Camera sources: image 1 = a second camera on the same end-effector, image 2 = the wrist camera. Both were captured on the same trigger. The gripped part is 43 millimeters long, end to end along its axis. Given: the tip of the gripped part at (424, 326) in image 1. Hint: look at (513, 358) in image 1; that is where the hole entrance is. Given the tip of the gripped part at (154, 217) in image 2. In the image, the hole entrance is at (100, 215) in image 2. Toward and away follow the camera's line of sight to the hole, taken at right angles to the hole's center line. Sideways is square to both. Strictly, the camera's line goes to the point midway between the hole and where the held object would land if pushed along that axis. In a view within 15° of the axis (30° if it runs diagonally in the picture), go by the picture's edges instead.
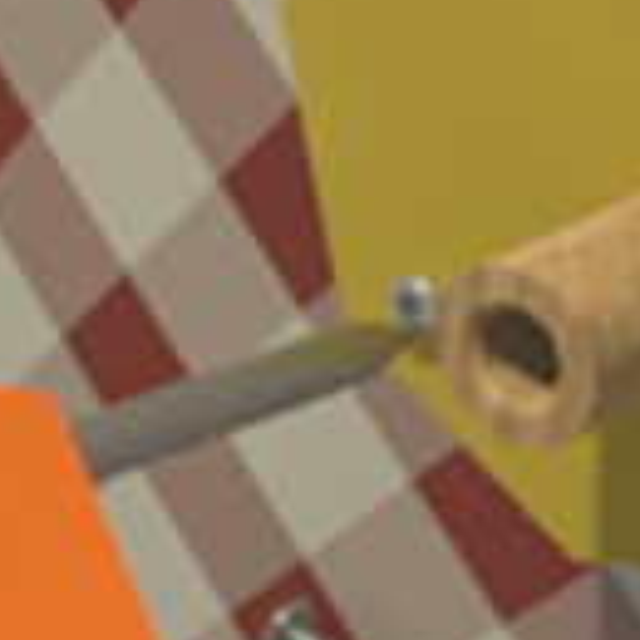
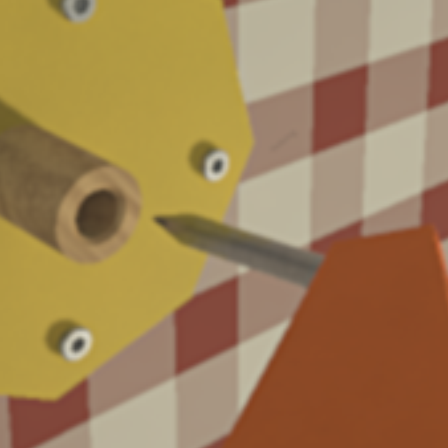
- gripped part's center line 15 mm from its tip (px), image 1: (218, 403)
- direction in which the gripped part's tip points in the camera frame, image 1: [0.84, -0.22, 0.49]
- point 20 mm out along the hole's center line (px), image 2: (223, 283)
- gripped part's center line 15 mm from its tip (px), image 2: (256, 252)
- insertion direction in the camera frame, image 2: [-0.74, -0.26, 0.62]
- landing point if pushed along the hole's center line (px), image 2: (128, 204)
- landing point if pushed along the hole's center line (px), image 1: (475, 302)

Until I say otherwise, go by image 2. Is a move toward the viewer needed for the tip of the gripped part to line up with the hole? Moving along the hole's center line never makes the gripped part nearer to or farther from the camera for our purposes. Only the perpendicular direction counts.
yes

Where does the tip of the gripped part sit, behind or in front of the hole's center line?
behind

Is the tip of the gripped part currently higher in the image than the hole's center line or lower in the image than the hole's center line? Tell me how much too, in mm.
2 mm higher

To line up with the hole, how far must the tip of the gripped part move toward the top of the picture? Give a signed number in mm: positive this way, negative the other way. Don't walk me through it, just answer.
-2

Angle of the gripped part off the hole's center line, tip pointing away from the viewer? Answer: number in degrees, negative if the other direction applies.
0.0

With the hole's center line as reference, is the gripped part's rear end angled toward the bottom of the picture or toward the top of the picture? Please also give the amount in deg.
6.5° up

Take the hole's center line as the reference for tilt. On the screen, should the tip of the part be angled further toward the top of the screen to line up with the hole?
Yes
